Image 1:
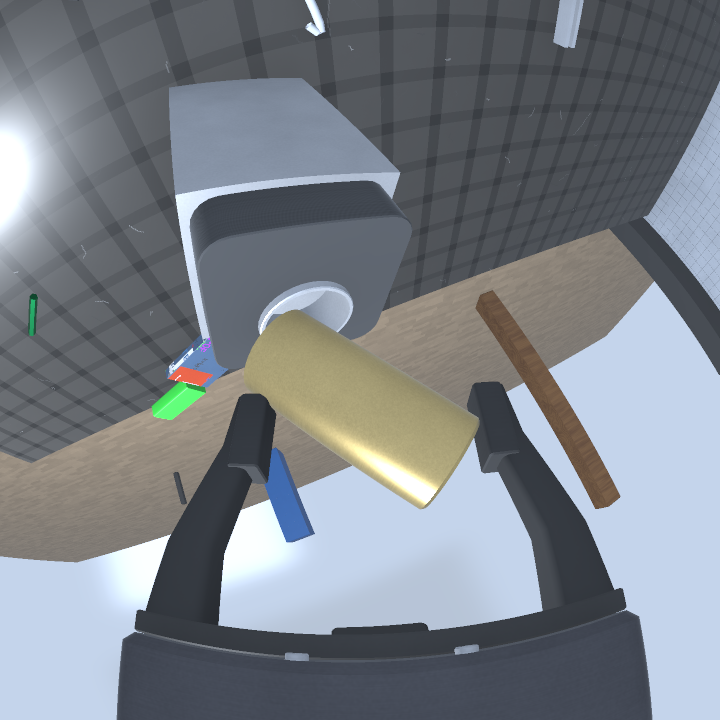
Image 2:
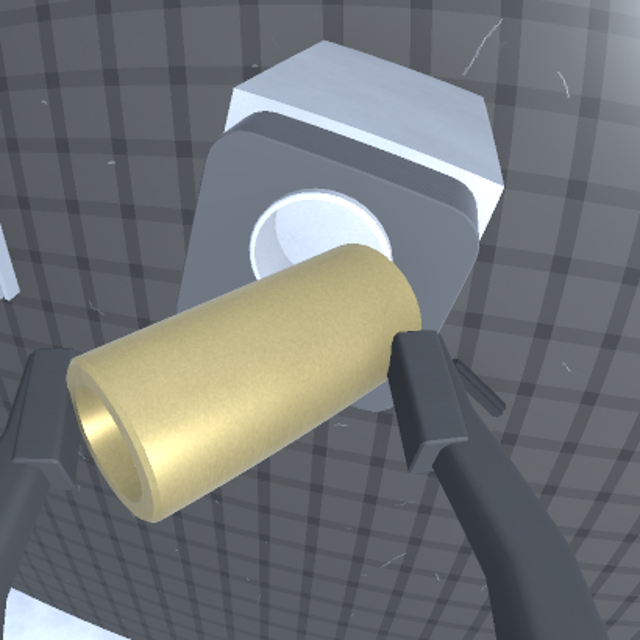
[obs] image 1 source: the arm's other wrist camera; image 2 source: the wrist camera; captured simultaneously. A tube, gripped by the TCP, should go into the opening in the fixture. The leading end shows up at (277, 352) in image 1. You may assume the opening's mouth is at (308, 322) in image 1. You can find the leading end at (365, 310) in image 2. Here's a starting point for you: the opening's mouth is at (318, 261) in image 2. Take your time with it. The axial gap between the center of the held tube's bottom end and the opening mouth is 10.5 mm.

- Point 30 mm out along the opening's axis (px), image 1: (338, 390)
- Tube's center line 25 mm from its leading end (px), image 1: (335, 390)
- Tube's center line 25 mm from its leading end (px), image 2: (288, 351)
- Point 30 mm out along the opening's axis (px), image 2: (285, 326)
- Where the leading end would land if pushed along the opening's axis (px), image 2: (372, 288)
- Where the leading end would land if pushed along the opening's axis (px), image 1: (269, 329)
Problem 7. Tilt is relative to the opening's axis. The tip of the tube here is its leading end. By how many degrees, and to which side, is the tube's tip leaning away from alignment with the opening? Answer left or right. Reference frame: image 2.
30 degrees, right
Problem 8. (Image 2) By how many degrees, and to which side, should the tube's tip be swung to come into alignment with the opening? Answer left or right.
30 degrees, left
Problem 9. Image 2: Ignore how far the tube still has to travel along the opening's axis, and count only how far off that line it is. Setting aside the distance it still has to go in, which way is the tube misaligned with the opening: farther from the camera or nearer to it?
Farther
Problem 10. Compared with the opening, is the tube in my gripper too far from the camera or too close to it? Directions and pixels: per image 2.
It's too far from the camera.
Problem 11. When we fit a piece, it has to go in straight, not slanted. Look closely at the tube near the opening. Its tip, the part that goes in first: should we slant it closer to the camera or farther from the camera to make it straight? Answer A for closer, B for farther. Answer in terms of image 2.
B
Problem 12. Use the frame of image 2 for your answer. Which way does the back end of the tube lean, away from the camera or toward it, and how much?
Away from the camera, 8 degrees.
